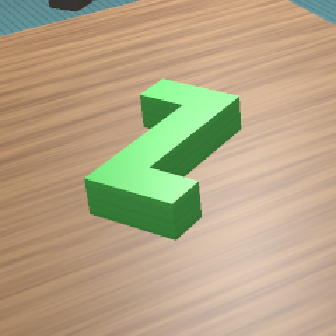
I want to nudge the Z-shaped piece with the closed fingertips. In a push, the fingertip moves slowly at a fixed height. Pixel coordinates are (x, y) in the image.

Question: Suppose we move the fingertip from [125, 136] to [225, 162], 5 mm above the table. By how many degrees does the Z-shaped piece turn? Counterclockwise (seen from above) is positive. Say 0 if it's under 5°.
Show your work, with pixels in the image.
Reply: In the image, it goes mostly right.
The center of mass is at [168, 151]. Projected to the push's height, it's at [169, 162].
The push's line passes above the center of mass.
Pushing right, above the center of mass, turns it clockwise.
Answer: -22
